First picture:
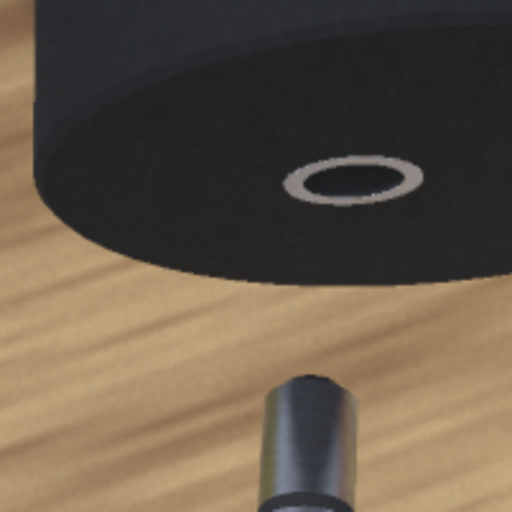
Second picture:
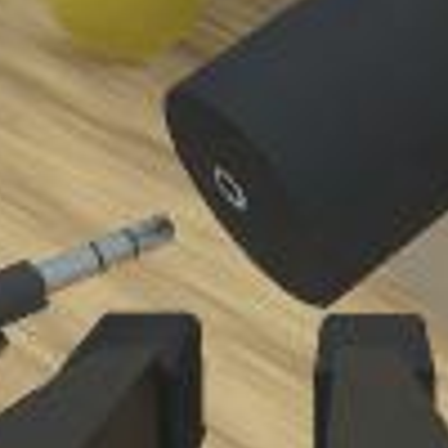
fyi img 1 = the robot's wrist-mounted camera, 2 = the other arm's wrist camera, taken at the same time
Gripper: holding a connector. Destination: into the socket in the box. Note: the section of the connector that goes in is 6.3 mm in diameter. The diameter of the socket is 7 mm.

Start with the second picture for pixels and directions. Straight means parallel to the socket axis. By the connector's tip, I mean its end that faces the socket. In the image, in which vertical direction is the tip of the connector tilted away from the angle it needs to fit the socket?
Down
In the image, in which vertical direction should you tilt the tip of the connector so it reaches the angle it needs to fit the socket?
Up
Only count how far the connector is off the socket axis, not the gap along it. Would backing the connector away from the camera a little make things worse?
Yes
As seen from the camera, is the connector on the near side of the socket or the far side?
far
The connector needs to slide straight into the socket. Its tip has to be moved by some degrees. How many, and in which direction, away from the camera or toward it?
12 degrees, toward the camera.
